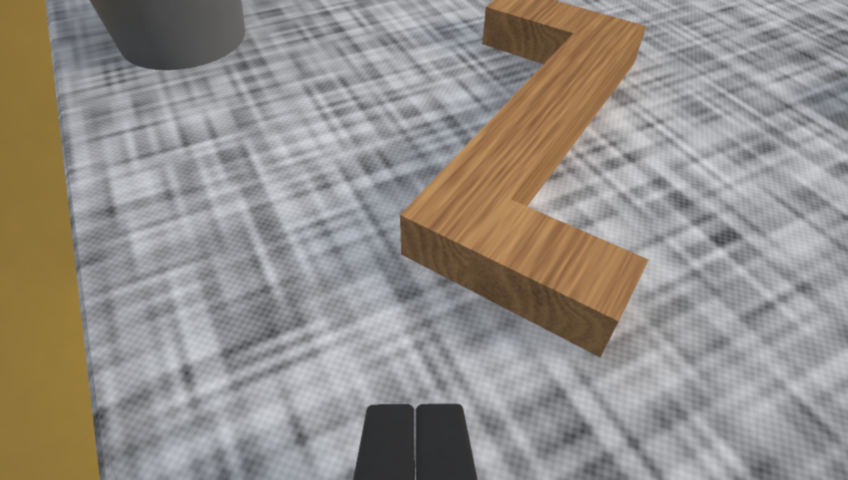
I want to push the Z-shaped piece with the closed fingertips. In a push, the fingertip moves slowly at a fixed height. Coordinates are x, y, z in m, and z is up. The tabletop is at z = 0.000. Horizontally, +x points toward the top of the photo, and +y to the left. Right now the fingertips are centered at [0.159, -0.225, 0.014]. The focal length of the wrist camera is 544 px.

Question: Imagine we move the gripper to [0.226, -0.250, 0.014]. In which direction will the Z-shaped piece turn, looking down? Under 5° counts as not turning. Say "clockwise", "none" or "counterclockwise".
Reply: none
